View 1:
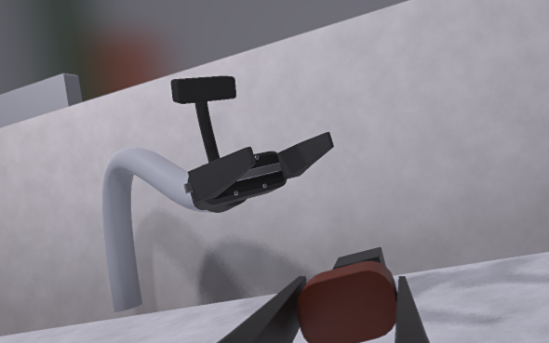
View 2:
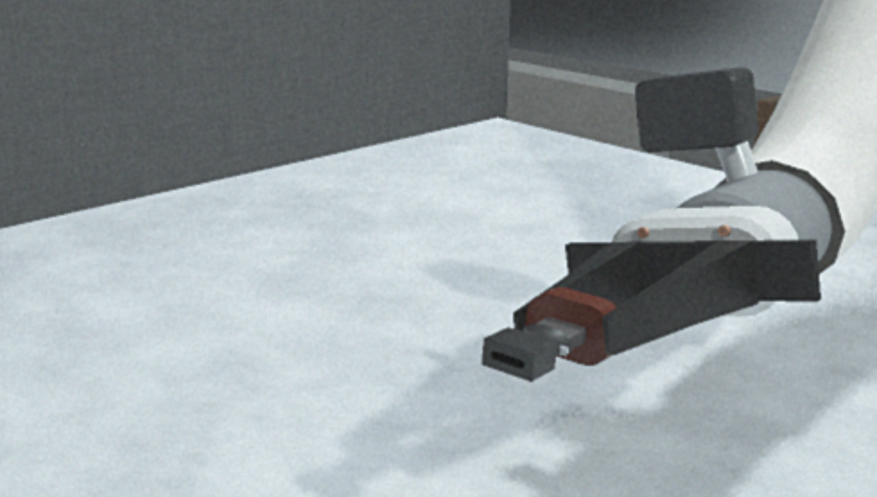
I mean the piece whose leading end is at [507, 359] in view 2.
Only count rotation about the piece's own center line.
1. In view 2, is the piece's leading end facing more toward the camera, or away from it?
Toward

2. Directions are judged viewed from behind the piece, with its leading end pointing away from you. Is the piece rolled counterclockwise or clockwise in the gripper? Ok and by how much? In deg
14° counterclockwise

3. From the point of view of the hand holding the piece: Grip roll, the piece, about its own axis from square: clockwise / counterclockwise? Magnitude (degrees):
14° counterclockwise

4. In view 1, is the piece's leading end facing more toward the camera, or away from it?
Away
